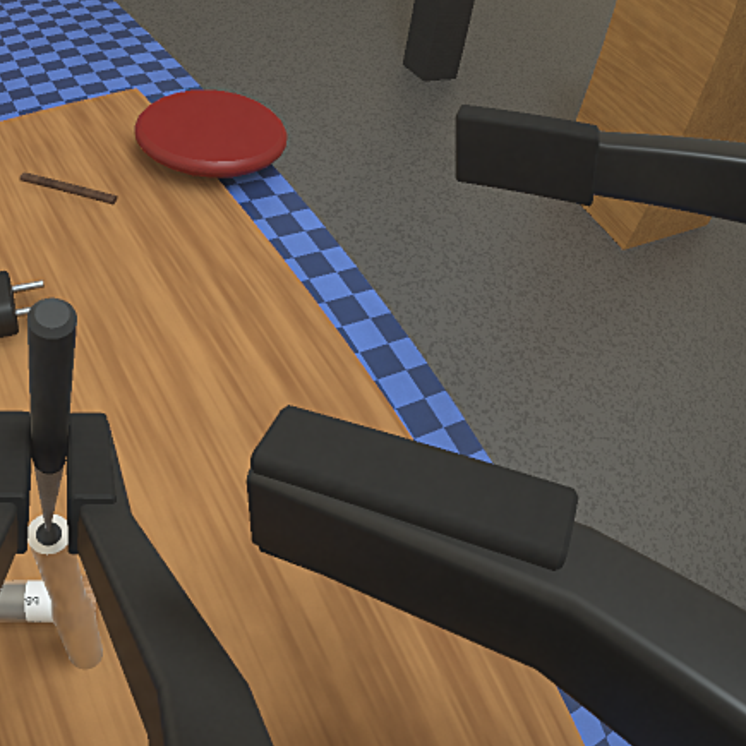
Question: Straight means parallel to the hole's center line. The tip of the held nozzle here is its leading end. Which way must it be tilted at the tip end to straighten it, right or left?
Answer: right
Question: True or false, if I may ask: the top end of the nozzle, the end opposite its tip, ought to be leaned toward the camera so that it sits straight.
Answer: False
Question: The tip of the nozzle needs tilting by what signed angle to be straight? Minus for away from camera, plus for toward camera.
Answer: +10°
